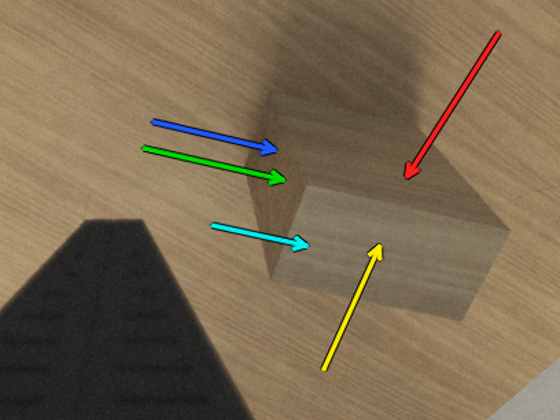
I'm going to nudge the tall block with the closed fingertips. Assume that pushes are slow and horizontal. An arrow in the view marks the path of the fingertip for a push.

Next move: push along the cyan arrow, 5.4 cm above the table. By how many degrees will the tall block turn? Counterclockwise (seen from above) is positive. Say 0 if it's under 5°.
20
